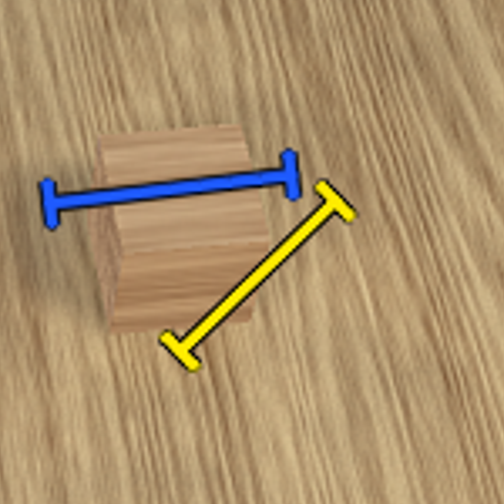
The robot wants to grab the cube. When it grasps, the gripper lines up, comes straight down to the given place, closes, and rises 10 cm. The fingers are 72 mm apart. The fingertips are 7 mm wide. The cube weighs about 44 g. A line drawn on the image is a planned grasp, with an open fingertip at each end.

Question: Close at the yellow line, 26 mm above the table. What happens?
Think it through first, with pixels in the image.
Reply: Open fingertips: (180, 351) and (335, 201)
Way in: clear.
The fingers overlap it by 16 mm from their tips.
They only catch its edge, so the first finger pushes it aside.
Answer: A finger catches its edge, and pushes it aside.
